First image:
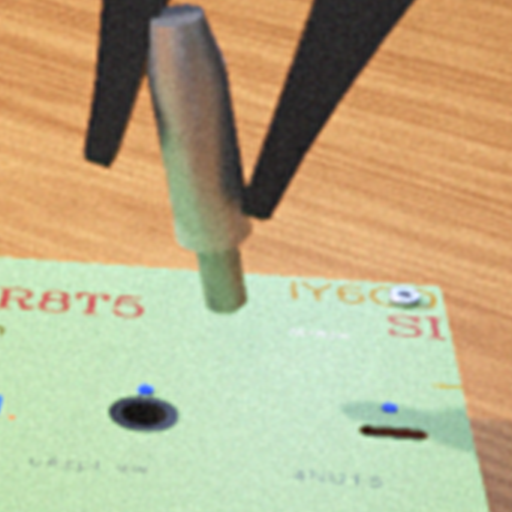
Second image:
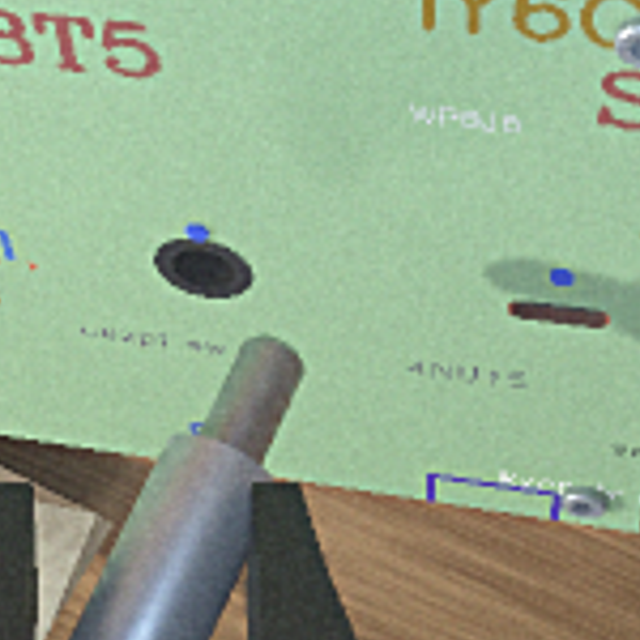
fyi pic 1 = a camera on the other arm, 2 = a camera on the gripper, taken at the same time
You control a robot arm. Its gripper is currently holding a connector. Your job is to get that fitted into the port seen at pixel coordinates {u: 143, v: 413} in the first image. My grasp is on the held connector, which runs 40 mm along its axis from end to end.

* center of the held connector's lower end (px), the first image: (227,306)
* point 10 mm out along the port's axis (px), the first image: (148,344)
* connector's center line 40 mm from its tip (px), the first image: (177,18)
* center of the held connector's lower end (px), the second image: (277,348)
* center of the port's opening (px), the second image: (203,268)
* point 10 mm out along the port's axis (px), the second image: (178,363)
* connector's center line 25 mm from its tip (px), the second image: (145,628)
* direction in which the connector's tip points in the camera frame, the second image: [0.43, -0.78, 0.46]
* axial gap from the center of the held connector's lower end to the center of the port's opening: 12.0 mm
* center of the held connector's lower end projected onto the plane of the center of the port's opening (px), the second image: (305,229)
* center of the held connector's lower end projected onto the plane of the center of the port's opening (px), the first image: (219,388)
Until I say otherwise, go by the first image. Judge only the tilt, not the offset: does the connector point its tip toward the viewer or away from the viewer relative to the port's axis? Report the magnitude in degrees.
away, 5°
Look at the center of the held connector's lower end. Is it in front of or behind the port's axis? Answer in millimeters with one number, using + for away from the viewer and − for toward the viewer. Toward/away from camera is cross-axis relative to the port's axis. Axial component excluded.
7.9
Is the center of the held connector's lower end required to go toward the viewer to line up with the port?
yes
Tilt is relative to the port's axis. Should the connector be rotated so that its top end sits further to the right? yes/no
yes
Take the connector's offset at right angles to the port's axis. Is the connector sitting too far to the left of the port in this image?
No
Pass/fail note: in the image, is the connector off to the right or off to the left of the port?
Off to the right
